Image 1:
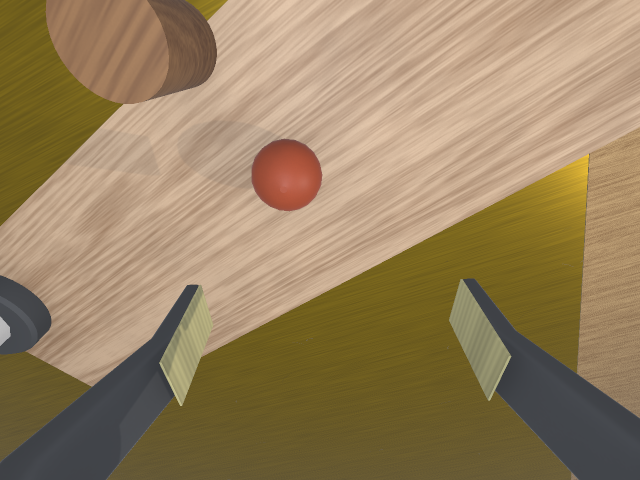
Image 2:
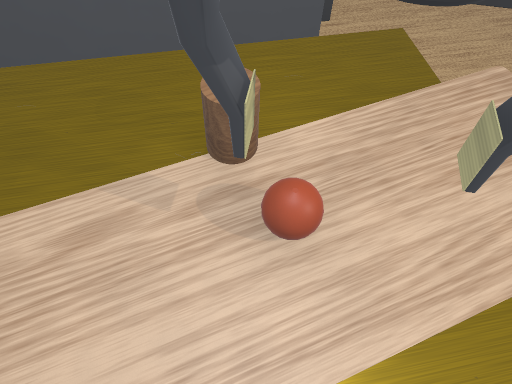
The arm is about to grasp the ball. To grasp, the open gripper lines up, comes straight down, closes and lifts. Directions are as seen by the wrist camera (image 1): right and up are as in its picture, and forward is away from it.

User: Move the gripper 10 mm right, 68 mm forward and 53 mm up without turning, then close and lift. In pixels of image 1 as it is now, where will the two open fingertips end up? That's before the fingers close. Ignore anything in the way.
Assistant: (262, 201) and (423, 197)

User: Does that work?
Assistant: No.

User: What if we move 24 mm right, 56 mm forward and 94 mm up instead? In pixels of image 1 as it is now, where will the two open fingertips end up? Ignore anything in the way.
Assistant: (281, 132) and (453, 128)

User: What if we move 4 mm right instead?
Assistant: (216, 305) and (463, 300)

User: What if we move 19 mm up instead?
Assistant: (207, 261) and (454, 256)

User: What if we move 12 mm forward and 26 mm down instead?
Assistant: (217, 354) and (442, 350)

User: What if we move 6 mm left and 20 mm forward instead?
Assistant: (210, 296) and (424, 292)

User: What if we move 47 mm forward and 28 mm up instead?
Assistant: (237, 240) and (417, 236)

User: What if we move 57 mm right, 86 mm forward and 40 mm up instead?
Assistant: (332, 223) and (480, 219)
